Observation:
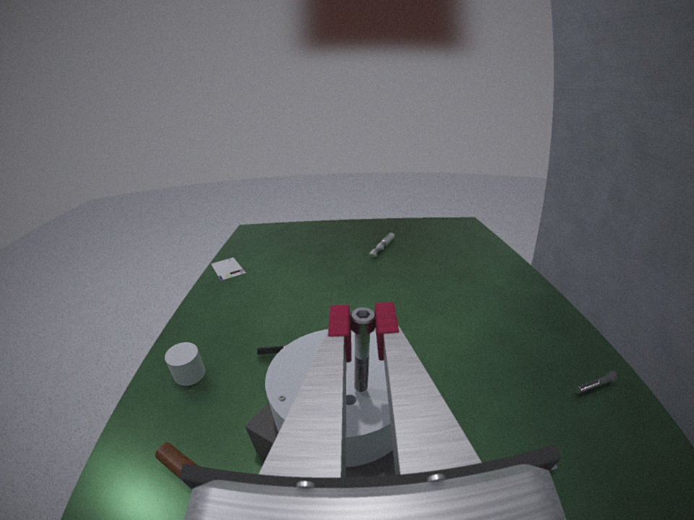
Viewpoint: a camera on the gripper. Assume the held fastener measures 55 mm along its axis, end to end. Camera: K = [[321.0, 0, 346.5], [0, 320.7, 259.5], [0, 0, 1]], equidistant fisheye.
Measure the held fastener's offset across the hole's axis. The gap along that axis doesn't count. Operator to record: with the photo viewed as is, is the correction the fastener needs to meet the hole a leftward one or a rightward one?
Leftward
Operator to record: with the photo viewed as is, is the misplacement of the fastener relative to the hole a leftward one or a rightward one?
Rightward
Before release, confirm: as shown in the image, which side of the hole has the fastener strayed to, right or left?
Right
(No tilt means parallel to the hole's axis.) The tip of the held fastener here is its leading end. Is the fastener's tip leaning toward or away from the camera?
It's leaning away from the camera.
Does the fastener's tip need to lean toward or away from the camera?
It needs to lean toward the camera.
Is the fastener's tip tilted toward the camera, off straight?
No.
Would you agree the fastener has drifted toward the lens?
No
